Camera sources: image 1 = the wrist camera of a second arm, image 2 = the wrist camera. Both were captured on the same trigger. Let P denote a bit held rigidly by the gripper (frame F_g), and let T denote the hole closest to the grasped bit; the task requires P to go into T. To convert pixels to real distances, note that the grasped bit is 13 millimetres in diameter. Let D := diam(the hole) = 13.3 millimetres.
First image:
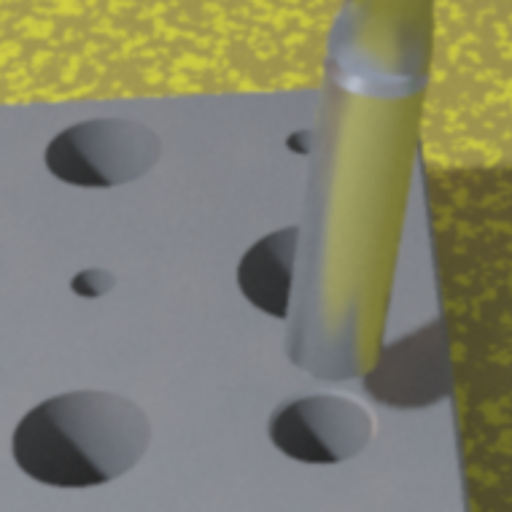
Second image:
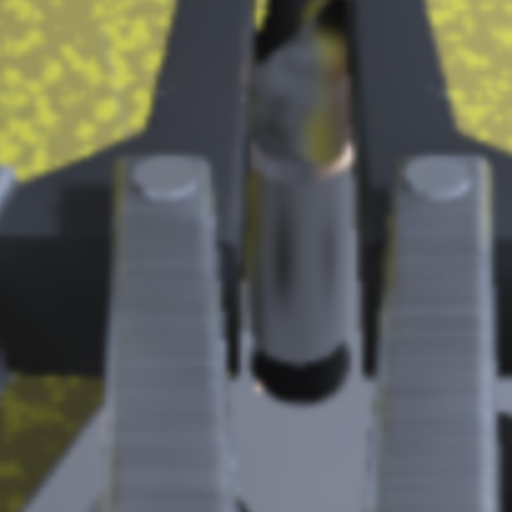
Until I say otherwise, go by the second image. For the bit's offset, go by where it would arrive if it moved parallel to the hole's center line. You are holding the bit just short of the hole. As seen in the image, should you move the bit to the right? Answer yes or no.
Yes
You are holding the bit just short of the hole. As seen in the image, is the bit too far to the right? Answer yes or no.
No
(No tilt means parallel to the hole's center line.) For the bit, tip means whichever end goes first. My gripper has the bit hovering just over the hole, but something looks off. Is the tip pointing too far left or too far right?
Too far right.
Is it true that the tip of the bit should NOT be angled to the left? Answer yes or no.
no
